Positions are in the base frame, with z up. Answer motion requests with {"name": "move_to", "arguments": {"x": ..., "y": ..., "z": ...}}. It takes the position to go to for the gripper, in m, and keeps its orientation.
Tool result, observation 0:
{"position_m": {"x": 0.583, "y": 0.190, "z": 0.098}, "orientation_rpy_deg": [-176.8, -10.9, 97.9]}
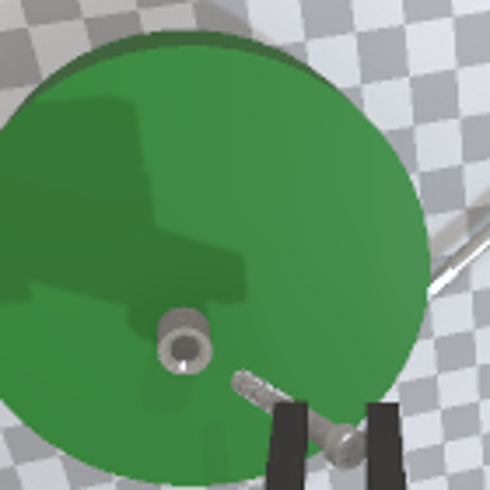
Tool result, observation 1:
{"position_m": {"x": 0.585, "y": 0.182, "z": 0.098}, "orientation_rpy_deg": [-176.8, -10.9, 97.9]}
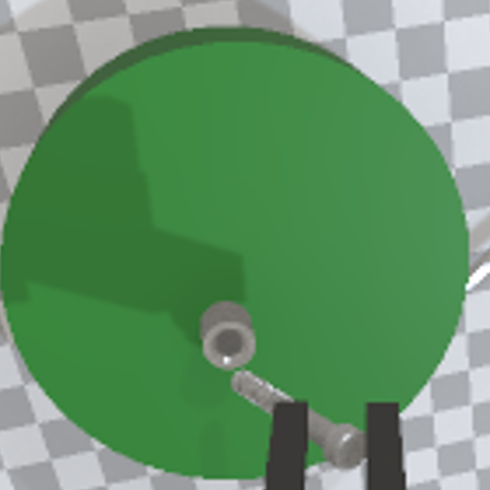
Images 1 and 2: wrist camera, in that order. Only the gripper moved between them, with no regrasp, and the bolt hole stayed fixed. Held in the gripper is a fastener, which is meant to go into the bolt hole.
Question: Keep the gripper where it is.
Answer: {"name": "move_to", "arguments": {"x": 0.585, "y": 0.182, "z": 0.098}}

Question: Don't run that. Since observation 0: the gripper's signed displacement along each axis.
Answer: {"x": 0.002, "y": -0.008, "z": 0.000}
